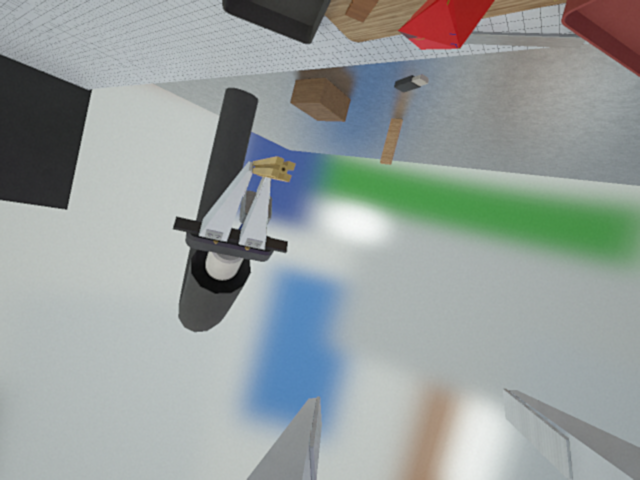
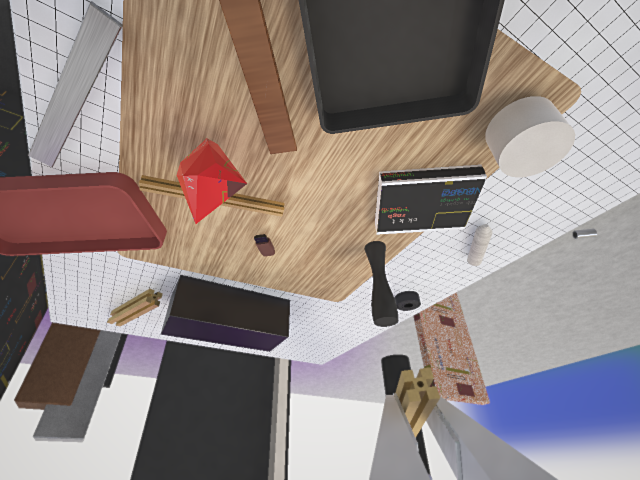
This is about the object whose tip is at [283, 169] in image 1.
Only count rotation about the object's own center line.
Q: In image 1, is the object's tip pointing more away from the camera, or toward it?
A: Toward

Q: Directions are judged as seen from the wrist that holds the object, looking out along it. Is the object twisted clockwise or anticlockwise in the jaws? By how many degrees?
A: Anticlockwise, 5°
